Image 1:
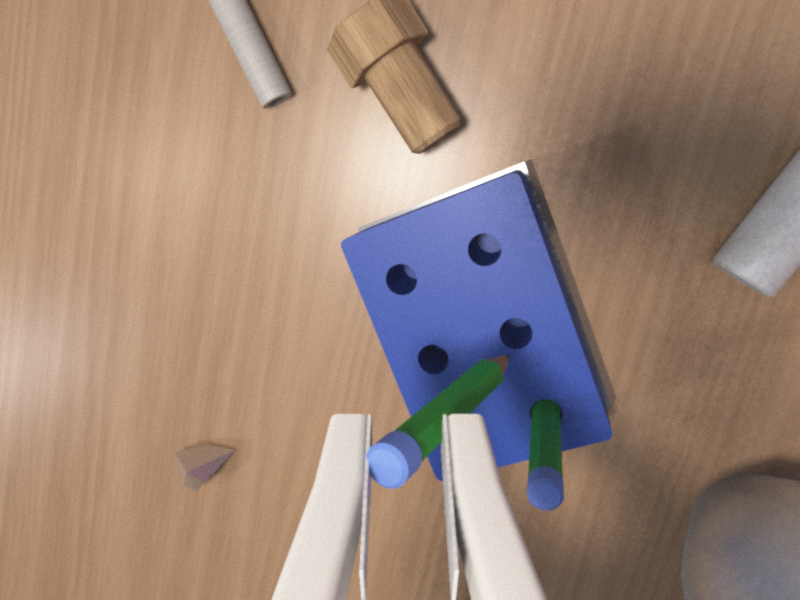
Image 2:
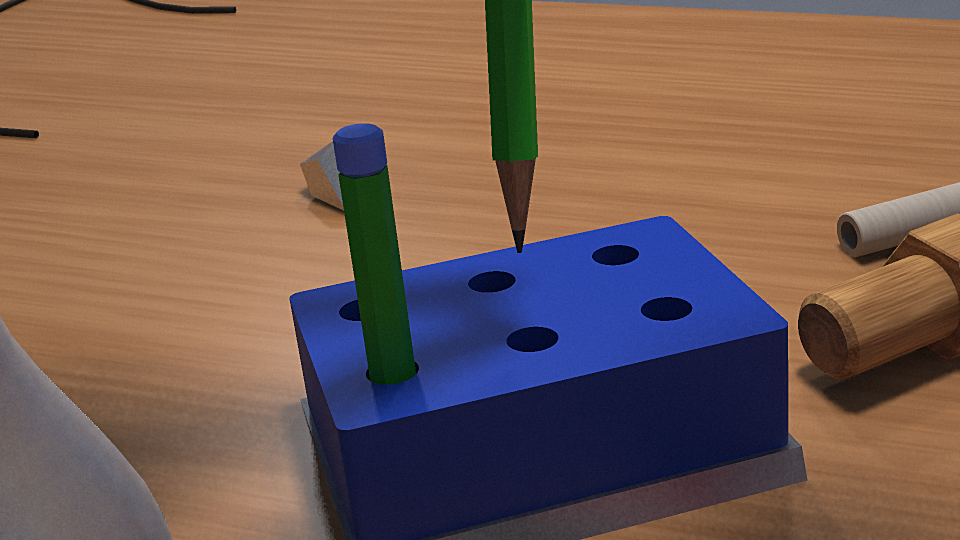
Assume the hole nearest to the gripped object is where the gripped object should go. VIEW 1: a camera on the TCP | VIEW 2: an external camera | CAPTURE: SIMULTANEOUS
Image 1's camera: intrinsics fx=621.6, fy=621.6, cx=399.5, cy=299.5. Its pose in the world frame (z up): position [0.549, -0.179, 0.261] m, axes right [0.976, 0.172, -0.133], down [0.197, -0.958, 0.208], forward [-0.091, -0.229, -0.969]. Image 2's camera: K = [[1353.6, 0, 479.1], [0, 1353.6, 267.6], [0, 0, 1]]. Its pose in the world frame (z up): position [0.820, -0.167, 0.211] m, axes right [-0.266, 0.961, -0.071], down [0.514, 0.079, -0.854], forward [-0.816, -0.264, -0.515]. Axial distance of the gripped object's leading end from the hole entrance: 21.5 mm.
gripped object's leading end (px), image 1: (509, 355)
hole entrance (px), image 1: (515, 333)
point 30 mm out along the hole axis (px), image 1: (511, 360)
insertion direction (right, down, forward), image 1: [0.22, -0.24, 0.94]
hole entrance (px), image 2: (532, 339)
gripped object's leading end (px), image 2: (519, 252)
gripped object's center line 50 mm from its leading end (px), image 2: (509, 24)
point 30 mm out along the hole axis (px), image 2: (521, 219)
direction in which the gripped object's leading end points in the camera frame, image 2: [0.05, 0.98, 0.20]
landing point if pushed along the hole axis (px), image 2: (527, 337)
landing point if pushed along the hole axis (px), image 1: (512, 336)
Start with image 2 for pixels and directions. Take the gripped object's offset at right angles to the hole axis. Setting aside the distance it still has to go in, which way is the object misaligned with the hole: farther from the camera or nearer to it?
Farther
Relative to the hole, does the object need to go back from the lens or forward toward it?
Forward toward the lens, 1.3 mm.
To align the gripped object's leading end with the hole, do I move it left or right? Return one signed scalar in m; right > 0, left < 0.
0.0010
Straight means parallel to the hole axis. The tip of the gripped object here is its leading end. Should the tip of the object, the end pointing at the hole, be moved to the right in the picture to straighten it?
Yes
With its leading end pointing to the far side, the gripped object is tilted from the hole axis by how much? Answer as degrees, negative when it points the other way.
-14
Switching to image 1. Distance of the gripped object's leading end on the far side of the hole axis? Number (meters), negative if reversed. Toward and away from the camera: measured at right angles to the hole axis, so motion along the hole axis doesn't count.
0.0013
